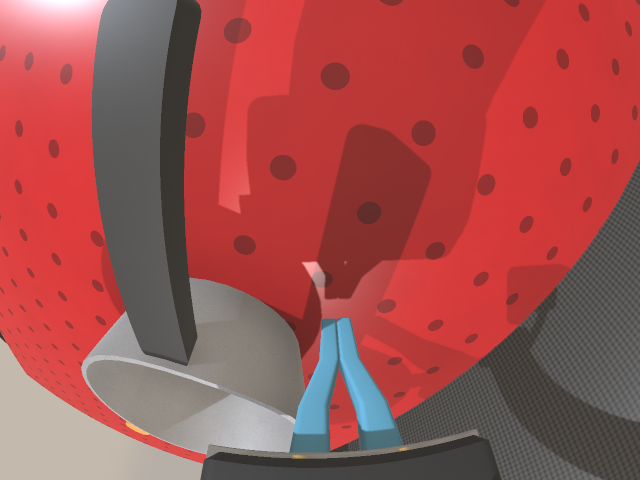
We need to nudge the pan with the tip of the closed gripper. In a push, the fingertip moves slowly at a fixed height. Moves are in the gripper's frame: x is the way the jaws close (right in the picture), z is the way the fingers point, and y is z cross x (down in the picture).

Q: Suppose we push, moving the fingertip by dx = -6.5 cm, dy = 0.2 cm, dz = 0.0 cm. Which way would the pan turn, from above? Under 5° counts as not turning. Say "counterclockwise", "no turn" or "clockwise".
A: counterclockwise
